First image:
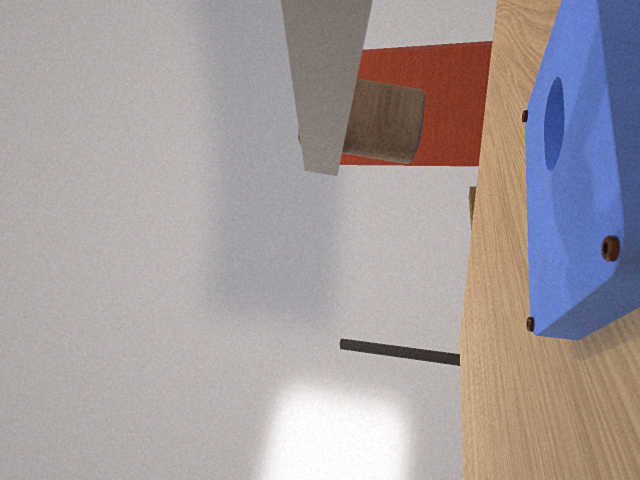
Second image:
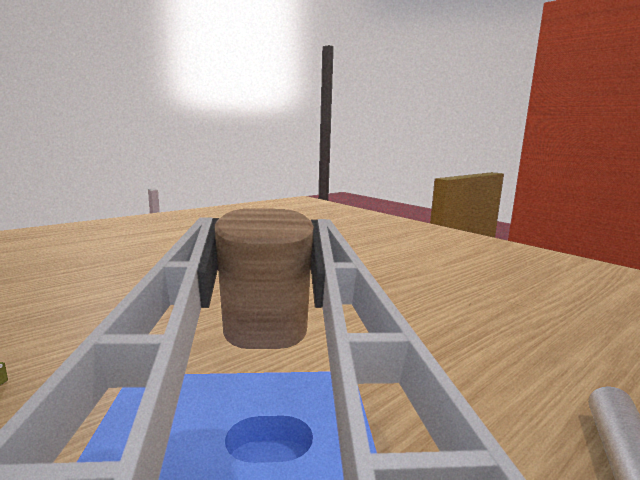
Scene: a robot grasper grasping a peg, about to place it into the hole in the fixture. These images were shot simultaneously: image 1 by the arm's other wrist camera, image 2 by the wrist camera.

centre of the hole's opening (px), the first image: [553, 124]
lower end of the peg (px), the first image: [417, 127]
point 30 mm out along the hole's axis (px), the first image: [468, 125]
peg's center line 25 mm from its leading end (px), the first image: [357, 117]
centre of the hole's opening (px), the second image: [269, 437]
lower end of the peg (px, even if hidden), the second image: [265, 329]
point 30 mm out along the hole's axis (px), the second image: [269, 373]
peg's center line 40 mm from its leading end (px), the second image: [264, 240]
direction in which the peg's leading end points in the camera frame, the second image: [-0.05, 0.86, 0.51]
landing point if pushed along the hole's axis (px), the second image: [266, 439]
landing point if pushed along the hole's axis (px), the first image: [554, 125]
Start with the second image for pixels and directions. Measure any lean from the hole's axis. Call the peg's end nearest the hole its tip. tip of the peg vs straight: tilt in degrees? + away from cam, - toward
+16°
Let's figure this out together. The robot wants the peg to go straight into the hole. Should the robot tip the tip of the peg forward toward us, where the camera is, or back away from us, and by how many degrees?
Forward toward us, 16 degrees.
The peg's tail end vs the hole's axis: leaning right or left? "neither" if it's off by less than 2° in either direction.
neither
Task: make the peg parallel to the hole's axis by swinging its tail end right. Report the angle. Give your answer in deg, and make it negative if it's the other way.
0
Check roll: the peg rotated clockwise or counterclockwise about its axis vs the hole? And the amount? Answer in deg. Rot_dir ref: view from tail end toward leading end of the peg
0°
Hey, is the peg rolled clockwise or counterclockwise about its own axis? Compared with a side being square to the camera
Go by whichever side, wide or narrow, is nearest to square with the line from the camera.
clockwise
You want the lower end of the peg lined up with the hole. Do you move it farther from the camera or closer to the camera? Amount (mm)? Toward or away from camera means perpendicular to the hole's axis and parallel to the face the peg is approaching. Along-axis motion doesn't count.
farther, 0.9 mm
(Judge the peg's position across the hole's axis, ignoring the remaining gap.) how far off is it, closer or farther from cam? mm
closer, 0.9 mm
